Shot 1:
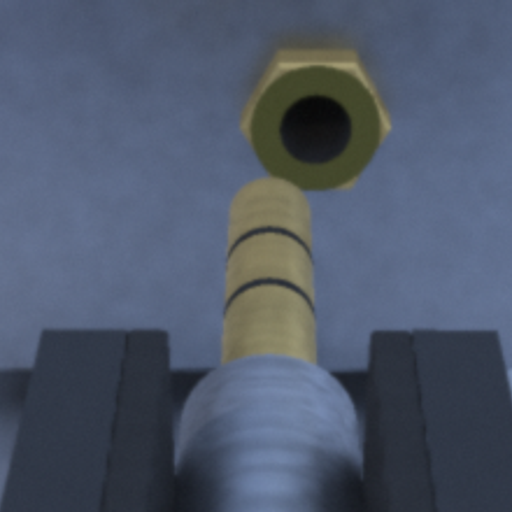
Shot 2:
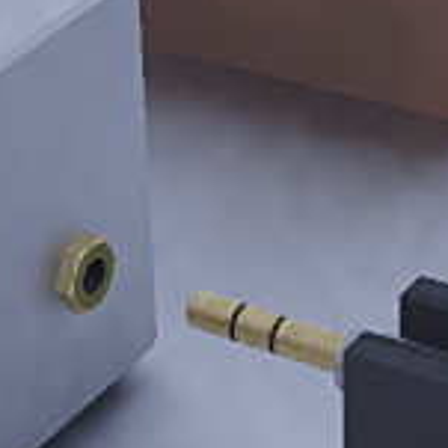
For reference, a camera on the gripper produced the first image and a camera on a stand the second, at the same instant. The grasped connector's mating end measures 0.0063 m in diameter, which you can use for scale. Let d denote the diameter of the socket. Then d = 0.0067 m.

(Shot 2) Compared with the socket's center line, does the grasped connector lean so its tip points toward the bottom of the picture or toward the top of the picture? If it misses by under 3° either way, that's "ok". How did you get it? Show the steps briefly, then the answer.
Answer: Tip at (193,307)
20 mm back along its center line: (297,341)
If it were straight, that would be at (297,341)
The difference has a component of 0.1 px toward the top of the picture
At about 6.2 px/mm, that's 0.1 / 6.2 = 0.0 mm
Its rear end leans asin(0.0 / 20) = 0° that way
Answer: ok

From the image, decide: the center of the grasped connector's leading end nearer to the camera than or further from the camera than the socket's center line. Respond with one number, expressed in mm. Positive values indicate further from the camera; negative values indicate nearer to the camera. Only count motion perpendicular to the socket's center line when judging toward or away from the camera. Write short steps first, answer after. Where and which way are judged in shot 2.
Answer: Shot 2: tip at (193,307), socket at (94,276)
Shot 1: tip at (269,210), socket at (315,129)
Let g be the gap along the axis, d the offset away from shot 2's camera, and s the offset downward in shot 2
s ≈ 0.0 mm
In shot 2 it looks 17.1 mm out along the axis: 0.86 g + 0.51 d = 17.1
In shot 1 it looks -3.9 mm across the axis (right is positive): 0.74 d - 0.67 s = -3.9
Solving: g = 23.0 mm, d = -5.3 mm
Answer: -5.3
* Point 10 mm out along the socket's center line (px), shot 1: (318,177)
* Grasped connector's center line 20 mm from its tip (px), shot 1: (269,345)
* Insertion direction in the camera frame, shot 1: [0.02, -0.65, 0.76]
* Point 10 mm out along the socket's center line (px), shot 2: (142,292)
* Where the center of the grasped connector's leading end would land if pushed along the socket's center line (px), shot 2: (79,271)
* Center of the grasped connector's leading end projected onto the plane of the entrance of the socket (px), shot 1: (271,94)

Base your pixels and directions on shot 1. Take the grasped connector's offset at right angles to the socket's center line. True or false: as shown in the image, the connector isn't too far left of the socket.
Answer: False

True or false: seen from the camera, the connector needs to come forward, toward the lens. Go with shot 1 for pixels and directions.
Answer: False

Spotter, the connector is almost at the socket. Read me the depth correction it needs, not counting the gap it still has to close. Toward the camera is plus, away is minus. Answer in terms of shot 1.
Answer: -3.4 mm
